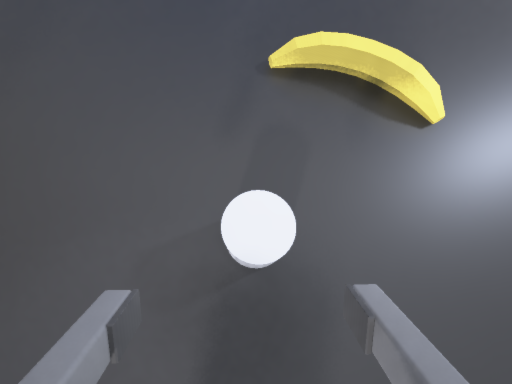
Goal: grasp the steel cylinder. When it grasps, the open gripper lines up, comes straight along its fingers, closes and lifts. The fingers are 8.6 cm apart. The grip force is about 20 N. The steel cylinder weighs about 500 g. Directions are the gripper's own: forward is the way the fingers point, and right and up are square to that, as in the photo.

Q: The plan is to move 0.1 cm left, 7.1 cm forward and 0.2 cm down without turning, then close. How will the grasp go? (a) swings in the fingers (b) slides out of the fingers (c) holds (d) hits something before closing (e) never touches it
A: c
